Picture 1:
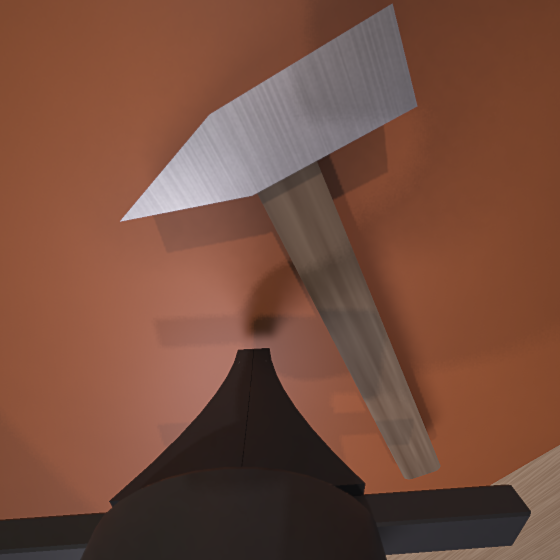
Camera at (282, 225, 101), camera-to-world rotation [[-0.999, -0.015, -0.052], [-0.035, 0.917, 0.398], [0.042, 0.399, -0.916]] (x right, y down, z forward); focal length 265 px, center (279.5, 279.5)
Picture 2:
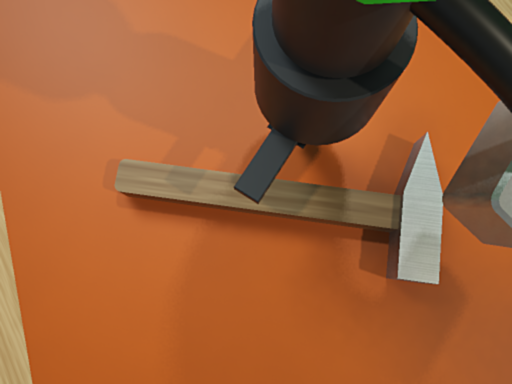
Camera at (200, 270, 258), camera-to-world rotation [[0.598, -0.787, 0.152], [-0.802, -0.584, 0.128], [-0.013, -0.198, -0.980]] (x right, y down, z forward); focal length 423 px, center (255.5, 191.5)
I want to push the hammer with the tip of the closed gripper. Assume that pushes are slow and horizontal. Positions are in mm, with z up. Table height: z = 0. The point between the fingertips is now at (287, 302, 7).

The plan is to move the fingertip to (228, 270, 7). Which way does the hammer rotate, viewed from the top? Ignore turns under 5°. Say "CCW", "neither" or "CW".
CCW
